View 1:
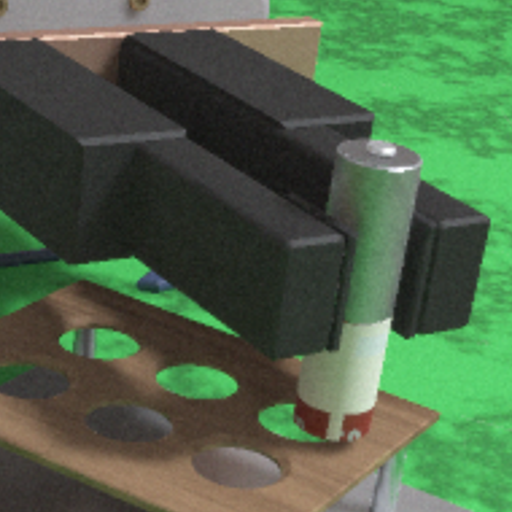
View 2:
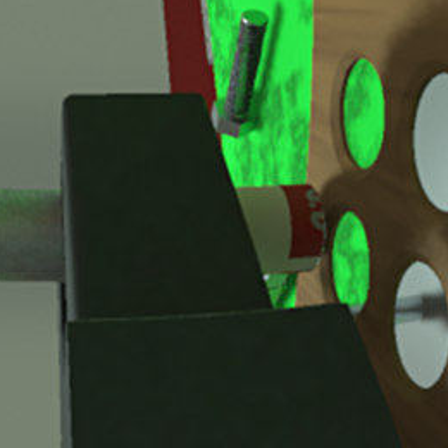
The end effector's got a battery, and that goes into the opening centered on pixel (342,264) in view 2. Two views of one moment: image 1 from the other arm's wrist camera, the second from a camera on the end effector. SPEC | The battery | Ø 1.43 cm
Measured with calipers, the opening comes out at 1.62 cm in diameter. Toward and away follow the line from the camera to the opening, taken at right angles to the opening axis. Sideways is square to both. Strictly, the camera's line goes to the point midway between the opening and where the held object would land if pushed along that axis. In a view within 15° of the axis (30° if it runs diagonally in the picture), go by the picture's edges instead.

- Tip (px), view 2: (309, 227)
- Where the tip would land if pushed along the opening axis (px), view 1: (328, 437)
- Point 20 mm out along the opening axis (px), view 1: (318, 316)
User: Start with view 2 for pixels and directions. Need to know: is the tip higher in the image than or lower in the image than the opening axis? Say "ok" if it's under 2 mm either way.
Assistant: Higher
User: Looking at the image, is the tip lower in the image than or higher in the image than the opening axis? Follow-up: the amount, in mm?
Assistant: 6.3 mm higher
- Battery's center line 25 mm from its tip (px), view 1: (354, 295)
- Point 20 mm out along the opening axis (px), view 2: (215, 274)
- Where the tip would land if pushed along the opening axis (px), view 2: (326, 226)
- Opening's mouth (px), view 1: (301, 416)
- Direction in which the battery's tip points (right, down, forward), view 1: [-0.11, 0.80, 0.59]
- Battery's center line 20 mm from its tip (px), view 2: (188, 233)
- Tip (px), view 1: (331, 423)
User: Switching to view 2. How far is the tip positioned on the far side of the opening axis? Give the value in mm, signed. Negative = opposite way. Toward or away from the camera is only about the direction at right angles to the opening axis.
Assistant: +6.0
